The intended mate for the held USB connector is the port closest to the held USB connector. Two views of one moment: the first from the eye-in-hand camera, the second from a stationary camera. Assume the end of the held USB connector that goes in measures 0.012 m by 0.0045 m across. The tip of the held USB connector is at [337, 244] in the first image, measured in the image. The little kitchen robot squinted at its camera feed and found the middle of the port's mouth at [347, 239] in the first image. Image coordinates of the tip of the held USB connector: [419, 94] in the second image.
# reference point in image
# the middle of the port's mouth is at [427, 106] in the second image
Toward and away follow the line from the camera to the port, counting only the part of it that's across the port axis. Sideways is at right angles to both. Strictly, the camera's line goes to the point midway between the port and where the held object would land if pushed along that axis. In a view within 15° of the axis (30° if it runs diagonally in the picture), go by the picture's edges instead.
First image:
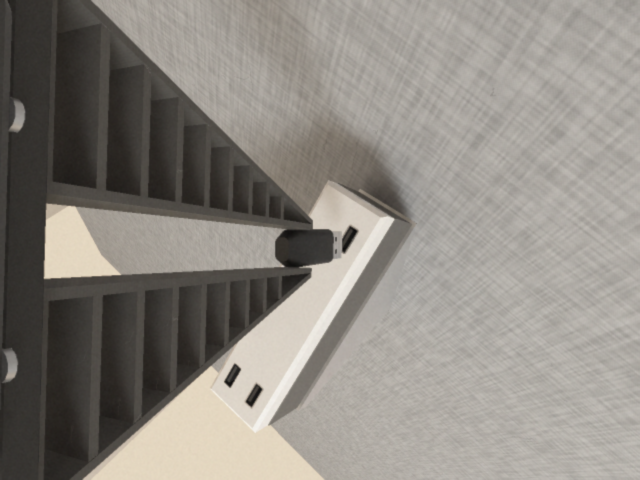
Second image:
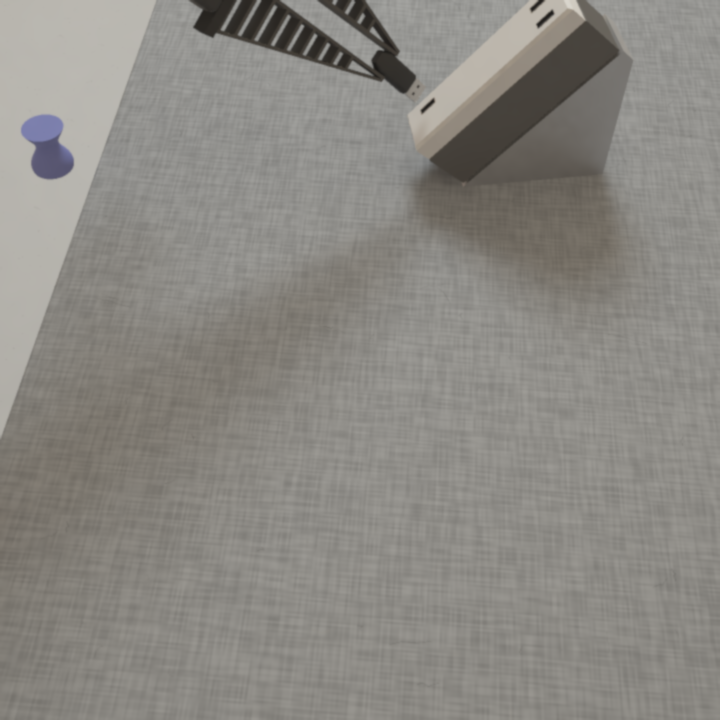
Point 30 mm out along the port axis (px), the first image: [320, 235]
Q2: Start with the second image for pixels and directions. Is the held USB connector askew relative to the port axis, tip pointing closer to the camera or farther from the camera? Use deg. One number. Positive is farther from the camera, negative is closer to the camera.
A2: 5
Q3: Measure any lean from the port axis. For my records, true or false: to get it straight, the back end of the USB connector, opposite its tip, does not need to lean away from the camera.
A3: False
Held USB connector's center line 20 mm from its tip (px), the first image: [314, 246]
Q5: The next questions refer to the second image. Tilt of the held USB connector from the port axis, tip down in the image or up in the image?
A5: Down
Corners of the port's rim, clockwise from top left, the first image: [350, 225], [358, 230], [344, 253], [336, 247]
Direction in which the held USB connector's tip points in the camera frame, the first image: [0.50, -0.05, 0.86]
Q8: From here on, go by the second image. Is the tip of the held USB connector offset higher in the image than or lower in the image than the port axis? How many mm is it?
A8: 2.9 mm higher
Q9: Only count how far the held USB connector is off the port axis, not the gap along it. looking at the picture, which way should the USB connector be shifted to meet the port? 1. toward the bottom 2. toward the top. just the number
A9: 1
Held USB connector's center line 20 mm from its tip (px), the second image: [399, 76]
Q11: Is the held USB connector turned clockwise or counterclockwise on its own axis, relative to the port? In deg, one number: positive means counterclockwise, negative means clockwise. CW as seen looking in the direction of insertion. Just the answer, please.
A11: 31
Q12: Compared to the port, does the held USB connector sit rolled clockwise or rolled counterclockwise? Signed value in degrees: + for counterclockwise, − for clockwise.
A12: 31
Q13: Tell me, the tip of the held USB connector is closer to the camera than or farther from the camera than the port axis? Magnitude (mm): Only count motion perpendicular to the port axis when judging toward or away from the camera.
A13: 0.1 mm closer
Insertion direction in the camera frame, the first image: [0.42, 0.03, 0.91]
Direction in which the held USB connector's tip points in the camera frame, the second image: [0.64, 0.36, 0.68]
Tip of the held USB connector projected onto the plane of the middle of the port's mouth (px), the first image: [346, 245]
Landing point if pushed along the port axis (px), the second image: [430, 102]
